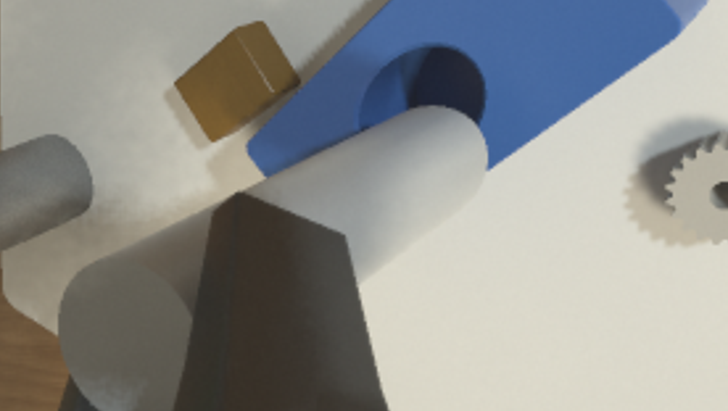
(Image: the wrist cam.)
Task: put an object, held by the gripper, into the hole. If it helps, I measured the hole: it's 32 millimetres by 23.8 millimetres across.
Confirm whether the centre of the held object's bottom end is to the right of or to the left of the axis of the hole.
Right
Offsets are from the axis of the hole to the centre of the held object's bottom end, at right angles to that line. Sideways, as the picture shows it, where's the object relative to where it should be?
Too far right
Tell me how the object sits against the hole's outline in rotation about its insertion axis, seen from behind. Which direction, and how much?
Clockwise, 2.8 degrees
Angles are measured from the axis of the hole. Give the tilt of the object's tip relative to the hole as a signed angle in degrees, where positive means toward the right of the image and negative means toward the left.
+4.6°
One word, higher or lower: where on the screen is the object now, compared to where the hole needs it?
lower
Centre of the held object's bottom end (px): [419, 168]
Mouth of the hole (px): [415, 110]
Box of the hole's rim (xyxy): [357, 46, 481, 168]
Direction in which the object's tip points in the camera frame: [0.63, -0.34, 0.70]
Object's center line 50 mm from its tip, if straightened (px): [292, 264]
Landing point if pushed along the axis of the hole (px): [443, 150]
